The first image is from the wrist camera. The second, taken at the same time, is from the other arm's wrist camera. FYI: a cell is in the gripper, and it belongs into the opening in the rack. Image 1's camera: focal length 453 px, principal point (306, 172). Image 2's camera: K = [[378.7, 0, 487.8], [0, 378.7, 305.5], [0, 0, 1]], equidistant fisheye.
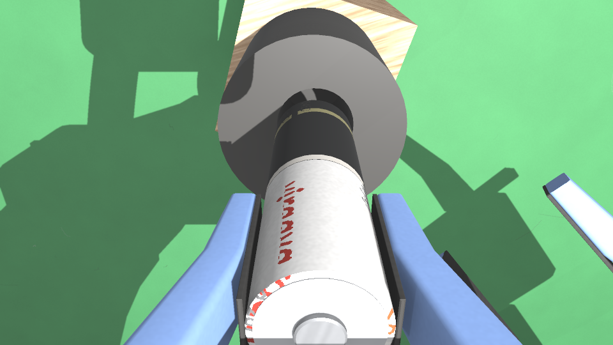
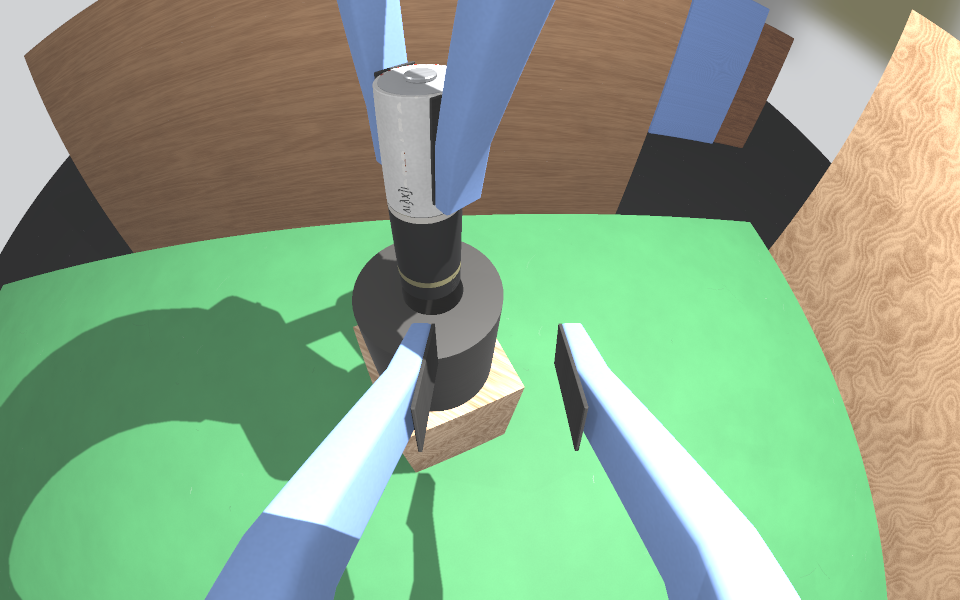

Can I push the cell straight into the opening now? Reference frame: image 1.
Not yet. Move the cell 0.5 mm to the right. Then slide it straight in.
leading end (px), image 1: (313, 136)
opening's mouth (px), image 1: (315, 125)
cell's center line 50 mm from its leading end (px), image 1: (317, 245)
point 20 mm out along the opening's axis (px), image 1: (316, 154)
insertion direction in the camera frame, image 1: [0.00, -0.46, 0.89]
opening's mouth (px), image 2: (432, 289)
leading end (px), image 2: (430, 275)
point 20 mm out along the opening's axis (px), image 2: (429, 251)
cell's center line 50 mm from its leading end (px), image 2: (422, 151)
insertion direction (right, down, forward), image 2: [-0.07, 0.56, 0.82]
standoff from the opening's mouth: 7.4 mm
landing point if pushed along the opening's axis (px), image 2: (431, 288)
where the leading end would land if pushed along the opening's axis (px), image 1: (313, 126)
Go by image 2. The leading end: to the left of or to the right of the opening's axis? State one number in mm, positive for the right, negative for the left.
-0.4
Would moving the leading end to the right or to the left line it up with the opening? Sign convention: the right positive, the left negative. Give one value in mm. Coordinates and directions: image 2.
0.4
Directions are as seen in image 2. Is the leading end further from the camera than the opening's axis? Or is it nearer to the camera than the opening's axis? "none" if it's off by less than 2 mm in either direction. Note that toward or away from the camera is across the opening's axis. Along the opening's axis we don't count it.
none
